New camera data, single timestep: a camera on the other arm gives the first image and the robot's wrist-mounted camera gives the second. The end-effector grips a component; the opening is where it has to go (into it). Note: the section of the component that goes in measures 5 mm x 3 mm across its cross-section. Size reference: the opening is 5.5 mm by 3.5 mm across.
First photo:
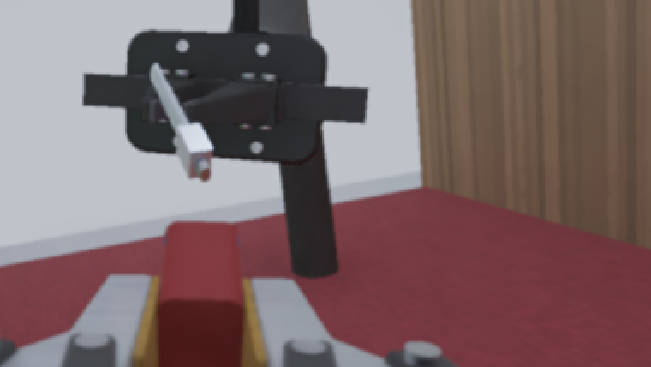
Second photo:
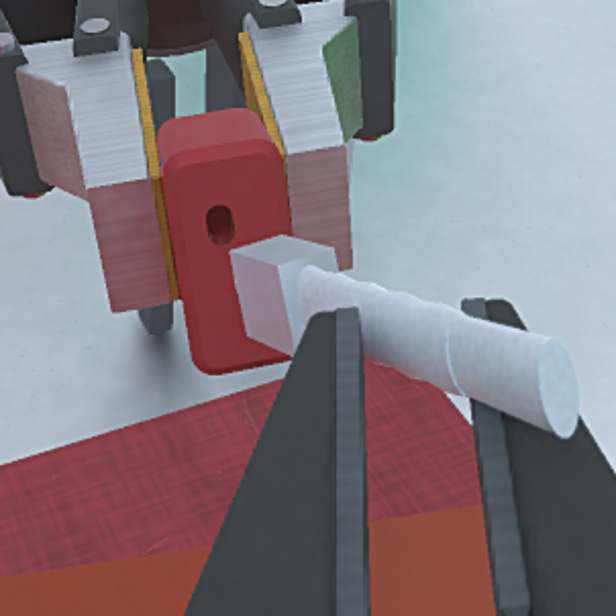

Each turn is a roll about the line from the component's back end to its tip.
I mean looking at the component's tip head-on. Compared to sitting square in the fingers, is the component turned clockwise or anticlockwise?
Clockwise
